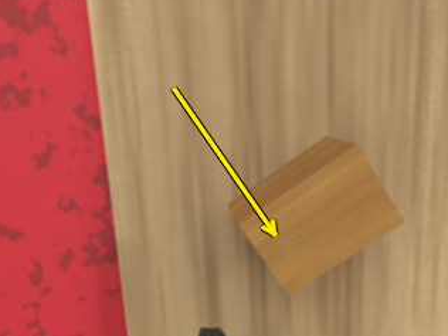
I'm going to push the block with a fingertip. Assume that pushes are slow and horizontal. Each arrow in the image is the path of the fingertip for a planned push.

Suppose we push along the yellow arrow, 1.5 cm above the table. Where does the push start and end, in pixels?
From [174, 89] to [274, 233]

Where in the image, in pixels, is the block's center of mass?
[308, 212]

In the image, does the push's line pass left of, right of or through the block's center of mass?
Left of it

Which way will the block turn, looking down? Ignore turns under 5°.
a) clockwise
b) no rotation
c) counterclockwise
c
